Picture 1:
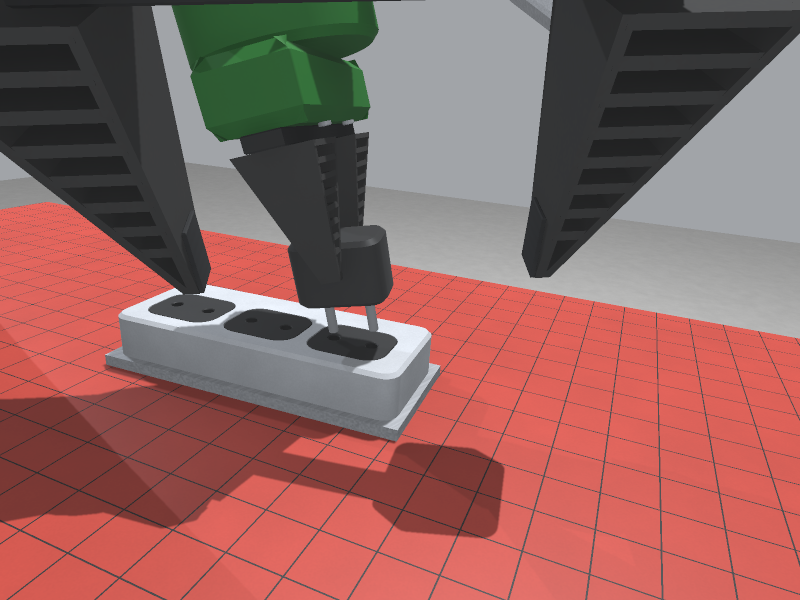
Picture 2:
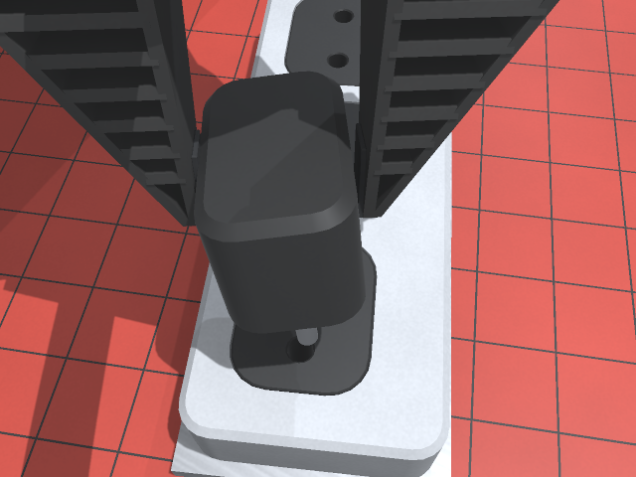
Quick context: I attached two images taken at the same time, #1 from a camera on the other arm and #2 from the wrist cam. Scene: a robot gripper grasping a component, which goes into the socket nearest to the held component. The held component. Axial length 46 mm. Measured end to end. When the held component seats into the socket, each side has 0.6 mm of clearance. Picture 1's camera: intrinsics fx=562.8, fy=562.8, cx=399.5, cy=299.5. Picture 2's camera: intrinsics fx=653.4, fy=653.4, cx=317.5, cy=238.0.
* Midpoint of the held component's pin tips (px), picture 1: [353, 331]
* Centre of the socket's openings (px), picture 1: [352, 341]
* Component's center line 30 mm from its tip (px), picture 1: [342, 270]
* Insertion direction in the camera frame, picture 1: [-0.06, 0.93, 0.35]
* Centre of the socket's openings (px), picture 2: [305, 309]
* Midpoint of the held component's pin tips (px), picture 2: [305, 301]
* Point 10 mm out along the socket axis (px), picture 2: [304, 289]
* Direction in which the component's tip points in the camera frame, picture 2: [0.11, 0.65, 0.75]
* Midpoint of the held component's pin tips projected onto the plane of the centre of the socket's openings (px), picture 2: [306, 311]
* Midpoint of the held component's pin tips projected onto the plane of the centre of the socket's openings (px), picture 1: [353, 341]

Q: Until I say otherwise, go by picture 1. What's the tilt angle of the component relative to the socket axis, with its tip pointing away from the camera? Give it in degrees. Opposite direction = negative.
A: 2

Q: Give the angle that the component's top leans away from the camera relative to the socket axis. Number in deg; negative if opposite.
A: -2

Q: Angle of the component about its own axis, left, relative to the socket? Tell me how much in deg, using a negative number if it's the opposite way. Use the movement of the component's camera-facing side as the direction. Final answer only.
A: -10

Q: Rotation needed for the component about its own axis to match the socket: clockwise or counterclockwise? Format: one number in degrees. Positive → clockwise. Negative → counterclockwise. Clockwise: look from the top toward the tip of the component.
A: 10
